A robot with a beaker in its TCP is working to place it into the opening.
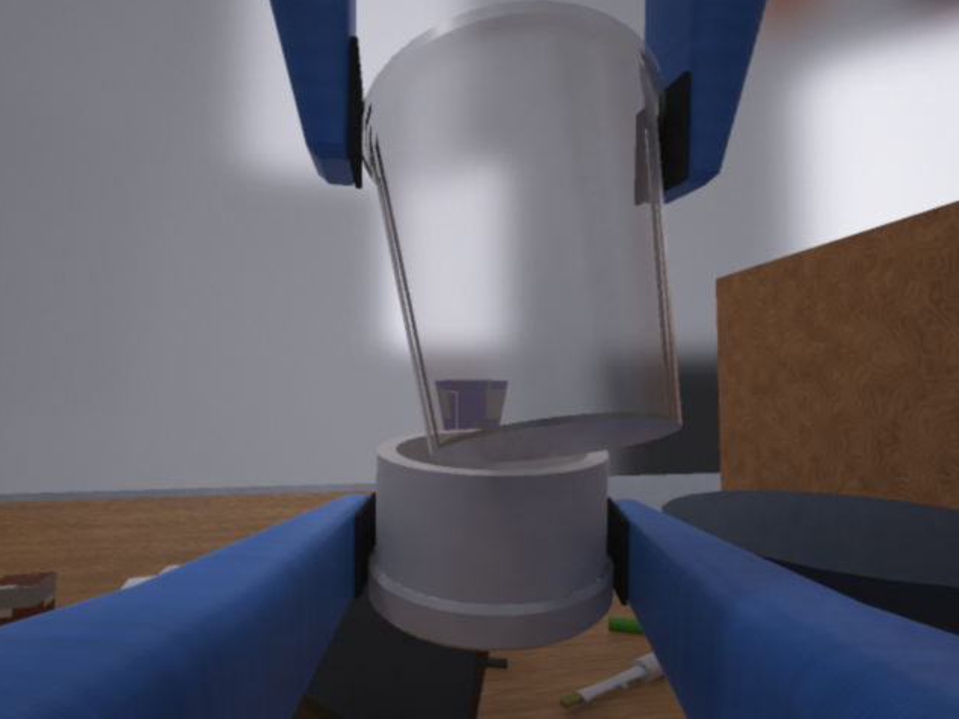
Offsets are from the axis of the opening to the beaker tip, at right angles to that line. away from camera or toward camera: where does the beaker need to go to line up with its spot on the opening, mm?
away from camera, 37 mm

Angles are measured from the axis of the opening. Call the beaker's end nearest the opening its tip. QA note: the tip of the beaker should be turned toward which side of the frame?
Left

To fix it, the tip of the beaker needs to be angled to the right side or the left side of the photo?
It needs to be angled to the left side.

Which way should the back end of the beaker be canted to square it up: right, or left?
It should be canted right.

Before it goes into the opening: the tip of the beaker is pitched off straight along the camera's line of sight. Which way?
Toward the lens

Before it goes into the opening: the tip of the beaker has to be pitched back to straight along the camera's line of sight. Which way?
Away from the lens

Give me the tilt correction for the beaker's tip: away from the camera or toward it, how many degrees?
Away from the camera, 19°

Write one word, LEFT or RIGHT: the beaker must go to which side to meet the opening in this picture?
LEFT
